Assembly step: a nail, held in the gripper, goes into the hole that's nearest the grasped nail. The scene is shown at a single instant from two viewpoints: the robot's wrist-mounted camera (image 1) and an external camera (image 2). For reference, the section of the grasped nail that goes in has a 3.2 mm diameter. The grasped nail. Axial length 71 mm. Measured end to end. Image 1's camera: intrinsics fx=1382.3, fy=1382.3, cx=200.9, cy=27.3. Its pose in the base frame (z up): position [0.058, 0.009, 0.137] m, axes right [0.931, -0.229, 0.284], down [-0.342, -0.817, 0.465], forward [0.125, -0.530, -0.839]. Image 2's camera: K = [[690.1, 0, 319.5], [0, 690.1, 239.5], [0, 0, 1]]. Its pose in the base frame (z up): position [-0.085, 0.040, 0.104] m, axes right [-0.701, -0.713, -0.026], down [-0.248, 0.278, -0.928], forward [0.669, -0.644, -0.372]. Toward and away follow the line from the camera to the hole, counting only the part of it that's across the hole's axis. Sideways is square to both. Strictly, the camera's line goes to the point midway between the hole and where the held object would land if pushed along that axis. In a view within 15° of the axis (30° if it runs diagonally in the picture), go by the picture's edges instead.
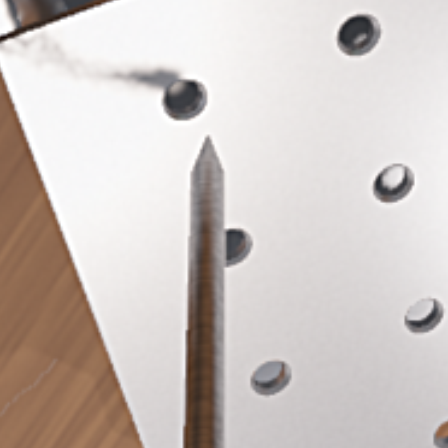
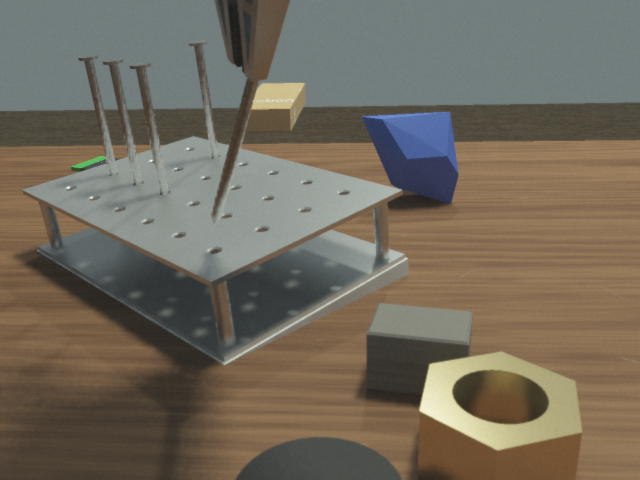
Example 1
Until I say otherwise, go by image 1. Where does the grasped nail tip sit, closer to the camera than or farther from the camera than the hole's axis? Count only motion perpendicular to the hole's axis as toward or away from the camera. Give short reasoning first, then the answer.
Image 1: tip at (208,136), hole at (185,100)
Image 2: tip at (212,228), hole at (214,250)
Let g be the gap along the axis, d the offset away from image 1's camera, and s the offset to the right in image 1
s ≈ 0.2 mm
In image 1 it looks 4.0 mm out along the axis: 0.51 g + 0.86 d = 4.0
In image 2 it looks 6.3 mm out along the axis: 0.91 g + 0.29 d + 0.3 s = 6.3
Solving: g = 6.6 mm, d = 0.7 mm
Final answer: farther

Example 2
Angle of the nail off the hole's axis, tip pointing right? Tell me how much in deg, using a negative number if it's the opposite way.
21

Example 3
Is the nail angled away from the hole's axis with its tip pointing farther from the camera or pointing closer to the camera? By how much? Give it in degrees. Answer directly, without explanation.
closer, 9°
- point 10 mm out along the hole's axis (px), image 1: (213,149)
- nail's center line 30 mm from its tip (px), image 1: (204,416)
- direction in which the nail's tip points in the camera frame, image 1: [0.01, -0.66, 0.76]
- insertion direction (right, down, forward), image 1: [-0.26, -0.40, 0.88]
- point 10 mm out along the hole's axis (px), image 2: (209,219)
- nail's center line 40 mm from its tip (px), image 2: (247,102)
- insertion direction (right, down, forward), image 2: [0.08, 0.90, 0.42]
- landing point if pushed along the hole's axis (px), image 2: (215,249)
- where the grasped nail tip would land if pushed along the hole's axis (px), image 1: (189,104)

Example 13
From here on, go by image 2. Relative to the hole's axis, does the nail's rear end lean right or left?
right

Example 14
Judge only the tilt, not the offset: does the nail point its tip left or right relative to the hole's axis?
left

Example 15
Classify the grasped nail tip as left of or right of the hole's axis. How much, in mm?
right, 0.4 mm

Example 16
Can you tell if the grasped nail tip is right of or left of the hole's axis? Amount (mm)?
right, 0.4 mm
